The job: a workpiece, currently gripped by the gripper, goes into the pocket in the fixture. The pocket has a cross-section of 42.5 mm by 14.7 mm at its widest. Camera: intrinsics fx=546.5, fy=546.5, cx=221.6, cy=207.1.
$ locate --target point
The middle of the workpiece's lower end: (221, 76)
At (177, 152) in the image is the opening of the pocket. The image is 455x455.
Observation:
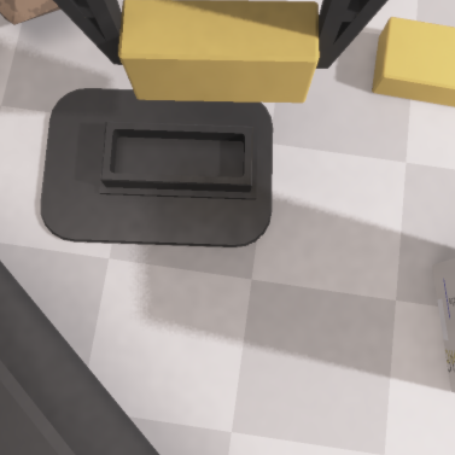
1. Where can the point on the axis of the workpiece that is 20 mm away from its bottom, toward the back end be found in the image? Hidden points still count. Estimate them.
(219, 34)

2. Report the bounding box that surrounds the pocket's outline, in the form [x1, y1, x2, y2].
[109, 128, 245, 177]

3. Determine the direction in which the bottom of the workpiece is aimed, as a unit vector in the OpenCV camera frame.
[0.02, 0.21, 0.98]

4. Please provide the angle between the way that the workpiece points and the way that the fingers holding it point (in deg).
0.0°

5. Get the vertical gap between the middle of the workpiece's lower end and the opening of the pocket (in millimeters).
40.2 mm

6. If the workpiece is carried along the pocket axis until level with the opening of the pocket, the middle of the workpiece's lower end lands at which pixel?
(220, 133)

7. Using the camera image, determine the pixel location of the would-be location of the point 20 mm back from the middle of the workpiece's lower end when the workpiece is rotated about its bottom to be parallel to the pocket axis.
(222, 34)

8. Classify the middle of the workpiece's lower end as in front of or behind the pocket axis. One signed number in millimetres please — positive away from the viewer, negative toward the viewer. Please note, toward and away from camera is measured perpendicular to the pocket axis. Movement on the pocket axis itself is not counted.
5.4

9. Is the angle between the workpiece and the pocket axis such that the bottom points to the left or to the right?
right

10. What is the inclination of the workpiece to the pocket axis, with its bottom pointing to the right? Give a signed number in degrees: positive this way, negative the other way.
1.7
